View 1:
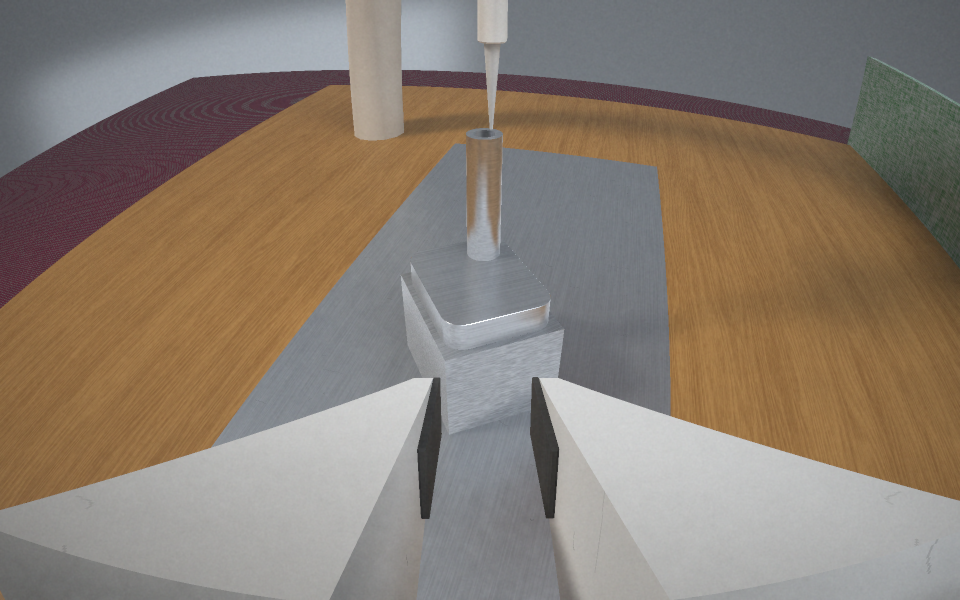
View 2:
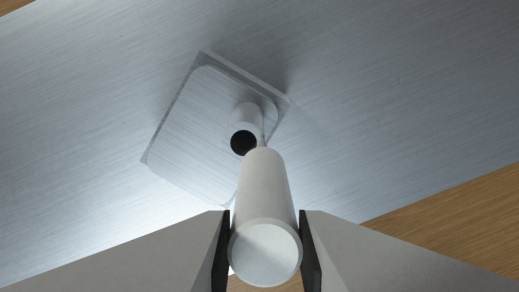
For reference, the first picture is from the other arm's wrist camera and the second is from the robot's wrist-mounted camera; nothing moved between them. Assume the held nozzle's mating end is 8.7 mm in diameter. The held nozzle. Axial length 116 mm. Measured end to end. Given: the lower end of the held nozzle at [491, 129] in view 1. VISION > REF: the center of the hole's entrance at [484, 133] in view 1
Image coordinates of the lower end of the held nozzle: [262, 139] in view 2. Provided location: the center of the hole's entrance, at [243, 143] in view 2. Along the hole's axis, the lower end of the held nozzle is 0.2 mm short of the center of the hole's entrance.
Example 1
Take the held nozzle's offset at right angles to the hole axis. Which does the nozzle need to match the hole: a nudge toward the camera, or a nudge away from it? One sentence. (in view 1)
It needs a nudge toward the camera.

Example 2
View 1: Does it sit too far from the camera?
Yes.

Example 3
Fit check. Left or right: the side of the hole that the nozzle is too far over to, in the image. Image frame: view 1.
Right
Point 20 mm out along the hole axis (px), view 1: [484, 98]
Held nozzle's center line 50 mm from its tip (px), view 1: [492, 39]
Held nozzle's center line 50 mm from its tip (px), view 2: [262, 168]
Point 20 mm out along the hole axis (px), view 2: [241, 153]
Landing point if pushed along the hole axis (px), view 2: [262, 139]
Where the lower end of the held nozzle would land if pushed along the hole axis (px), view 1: [491, 129]
